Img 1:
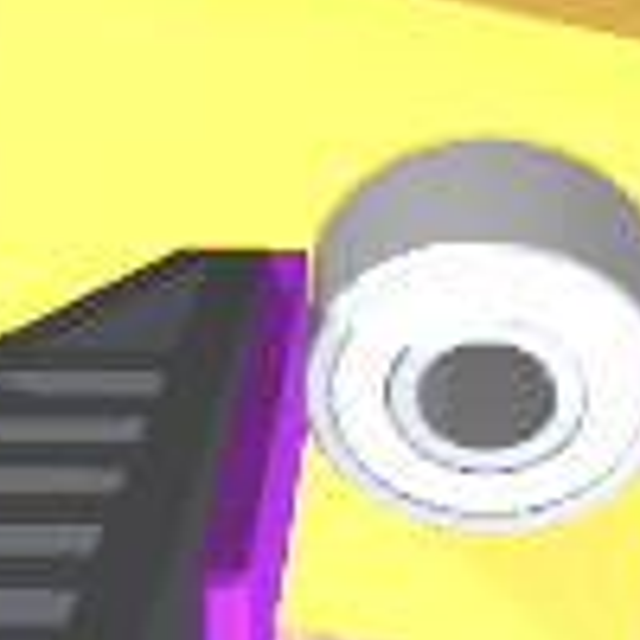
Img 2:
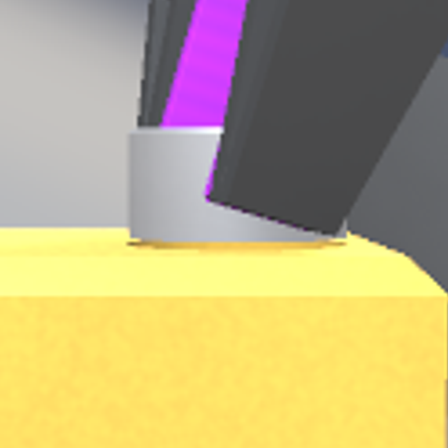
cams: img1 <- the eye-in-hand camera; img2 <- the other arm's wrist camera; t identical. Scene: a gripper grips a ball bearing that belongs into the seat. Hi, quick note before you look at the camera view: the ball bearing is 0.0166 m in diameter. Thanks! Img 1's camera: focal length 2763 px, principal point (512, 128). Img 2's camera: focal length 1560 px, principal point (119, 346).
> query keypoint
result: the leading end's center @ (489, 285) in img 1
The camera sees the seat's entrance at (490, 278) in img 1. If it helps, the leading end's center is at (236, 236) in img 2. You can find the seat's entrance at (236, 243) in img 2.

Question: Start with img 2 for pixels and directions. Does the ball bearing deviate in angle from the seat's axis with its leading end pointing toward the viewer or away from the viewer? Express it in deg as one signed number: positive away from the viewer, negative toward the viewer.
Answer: 0.0
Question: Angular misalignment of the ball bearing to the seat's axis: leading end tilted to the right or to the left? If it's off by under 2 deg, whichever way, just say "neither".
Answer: neither
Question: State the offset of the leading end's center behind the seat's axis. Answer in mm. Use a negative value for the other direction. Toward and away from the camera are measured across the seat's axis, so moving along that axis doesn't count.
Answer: 0.0
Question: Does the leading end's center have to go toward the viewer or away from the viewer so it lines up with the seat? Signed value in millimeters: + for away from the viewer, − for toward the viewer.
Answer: 0.0
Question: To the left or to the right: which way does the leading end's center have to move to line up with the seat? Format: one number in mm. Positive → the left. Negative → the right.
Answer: 0.0
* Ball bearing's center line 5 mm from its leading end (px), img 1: (487, 352)
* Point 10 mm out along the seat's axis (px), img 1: (487, 416)
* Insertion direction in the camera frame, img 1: [0.01, -0.56, 0.83]
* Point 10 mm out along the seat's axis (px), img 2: (237, 111)
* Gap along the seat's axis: 0.5 mm
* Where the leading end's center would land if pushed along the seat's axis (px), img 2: (236, 243)
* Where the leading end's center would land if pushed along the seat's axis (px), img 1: (489, 278)
